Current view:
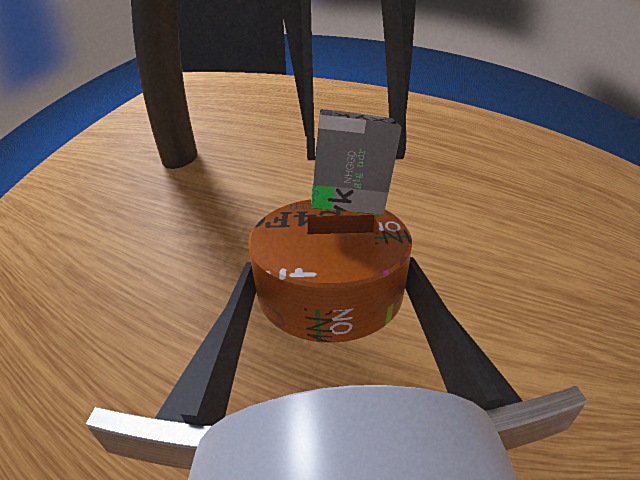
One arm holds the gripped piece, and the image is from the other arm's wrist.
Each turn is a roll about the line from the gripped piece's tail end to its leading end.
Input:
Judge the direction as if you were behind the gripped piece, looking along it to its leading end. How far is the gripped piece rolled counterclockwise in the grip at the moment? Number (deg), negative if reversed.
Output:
-1
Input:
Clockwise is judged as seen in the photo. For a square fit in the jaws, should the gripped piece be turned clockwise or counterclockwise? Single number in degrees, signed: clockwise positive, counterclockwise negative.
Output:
-1
